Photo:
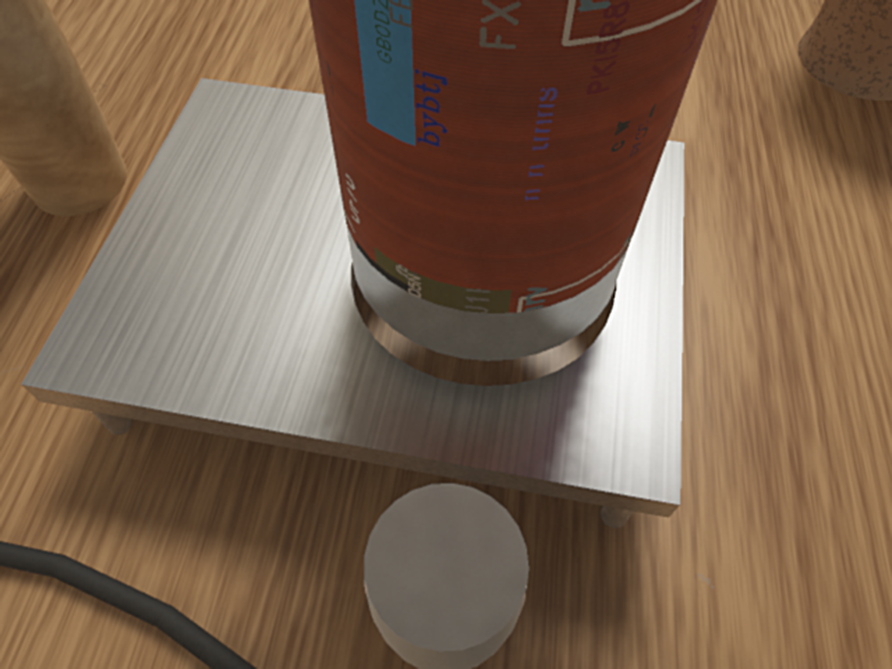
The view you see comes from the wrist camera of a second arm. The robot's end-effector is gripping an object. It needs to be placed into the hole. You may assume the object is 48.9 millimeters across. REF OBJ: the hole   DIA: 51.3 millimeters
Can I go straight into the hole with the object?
Yes. It's lined up and straight, so push it straight in.
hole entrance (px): (483, 268)
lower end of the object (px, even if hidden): (484, 252)
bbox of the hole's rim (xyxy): [351, 173, 616, 385]
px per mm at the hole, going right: 5.2
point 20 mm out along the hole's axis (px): (489, 195)
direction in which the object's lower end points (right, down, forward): [-0.01, 0.54, 0.84]
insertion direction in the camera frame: [-0.01, 0.54, 0.84]
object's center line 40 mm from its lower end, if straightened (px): (500, 67)
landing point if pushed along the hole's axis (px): (483, 271)
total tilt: 0°
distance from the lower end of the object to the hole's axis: 0.6 mm
